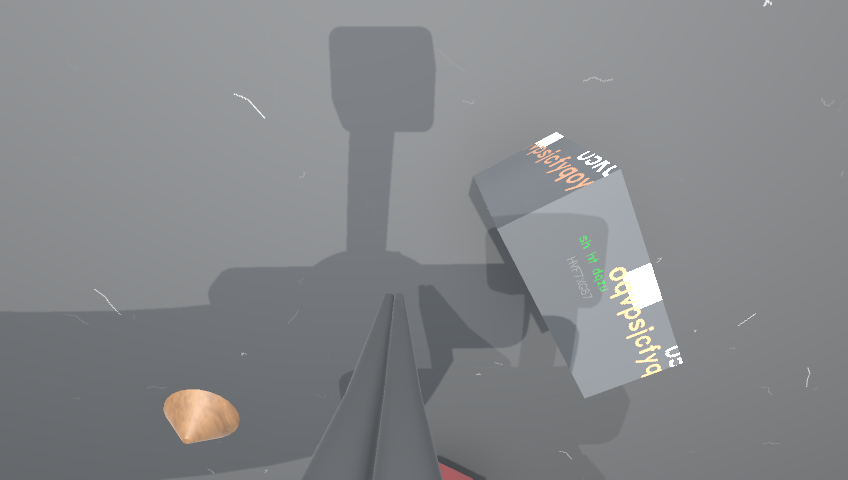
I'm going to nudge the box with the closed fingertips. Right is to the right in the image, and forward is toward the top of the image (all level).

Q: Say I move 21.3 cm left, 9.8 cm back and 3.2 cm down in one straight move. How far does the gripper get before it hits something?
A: All the way

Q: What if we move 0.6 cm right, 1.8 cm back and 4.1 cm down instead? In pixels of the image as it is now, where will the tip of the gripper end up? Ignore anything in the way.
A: (413, 284)

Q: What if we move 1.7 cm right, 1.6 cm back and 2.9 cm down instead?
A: (436, 295)
